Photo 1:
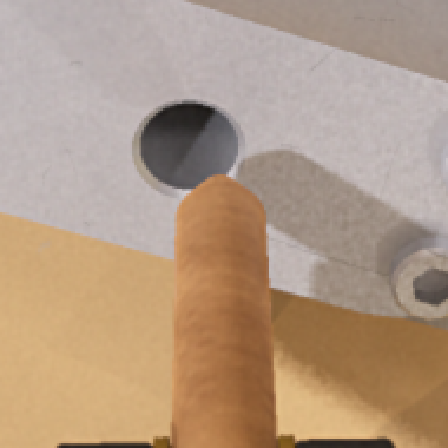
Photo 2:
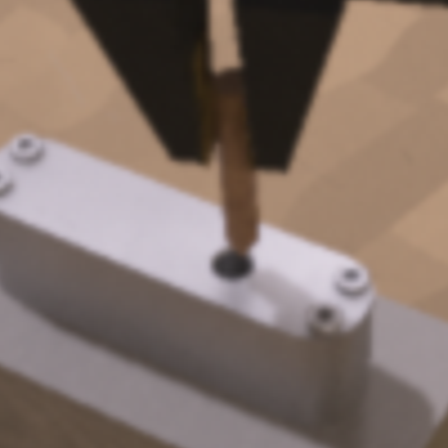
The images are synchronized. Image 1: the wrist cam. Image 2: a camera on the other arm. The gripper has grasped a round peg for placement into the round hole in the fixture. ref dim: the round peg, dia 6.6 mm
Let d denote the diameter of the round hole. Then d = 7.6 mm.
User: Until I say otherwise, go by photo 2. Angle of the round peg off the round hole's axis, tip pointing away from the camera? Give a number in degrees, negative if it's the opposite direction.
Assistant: +4

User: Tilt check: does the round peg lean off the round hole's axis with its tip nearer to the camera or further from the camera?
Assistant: Further

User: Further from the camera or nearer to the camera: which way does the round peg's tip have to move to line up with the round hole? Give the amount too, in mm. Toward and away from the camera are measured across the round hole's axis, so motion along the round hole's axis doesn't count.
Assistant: Further, 1.0 mm

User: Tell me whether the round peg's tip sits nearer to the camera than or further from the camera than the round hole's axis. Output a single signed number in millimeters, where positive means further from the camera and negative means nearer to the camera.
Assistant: -1.0

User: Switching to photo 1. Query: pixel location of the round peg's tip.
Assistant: (220, 189)

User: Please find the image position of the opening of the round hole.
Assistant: (189, 150)

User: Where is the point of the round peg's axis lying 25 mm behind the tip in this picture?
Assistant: (223, 410)

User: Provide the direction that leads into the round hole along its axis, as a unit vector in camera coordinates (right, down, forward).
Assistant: [-0.02, -0.57, 0.82]

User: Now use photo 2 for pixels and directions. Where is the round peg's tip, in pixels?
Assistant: (243, 249)

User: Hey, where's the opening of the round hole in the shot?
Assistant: (232, 263)

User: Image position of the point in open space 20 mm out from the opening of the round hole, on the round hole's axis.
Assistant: (229, 189)

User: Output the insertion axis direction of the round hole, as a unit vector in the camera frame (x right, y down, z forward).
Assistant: [0.01, 0.72, 0.69]

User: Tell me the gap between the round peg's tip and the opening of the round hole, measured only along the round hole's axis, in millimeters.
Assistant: 5.1 mm

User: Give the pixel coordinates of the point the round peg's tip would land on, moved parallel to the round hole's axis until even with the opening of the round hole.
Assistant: (244, 267)

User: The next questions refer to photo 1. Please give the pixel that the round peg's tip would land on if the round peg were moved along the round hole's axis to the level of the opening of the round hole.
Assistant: (219, 156)

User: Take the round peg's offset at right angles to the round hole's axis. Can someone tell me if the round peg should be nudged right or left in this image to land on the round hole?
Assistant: It should be nudged left.

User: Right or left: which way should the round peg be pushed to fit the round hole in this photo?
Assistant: It should be pushed to the left.
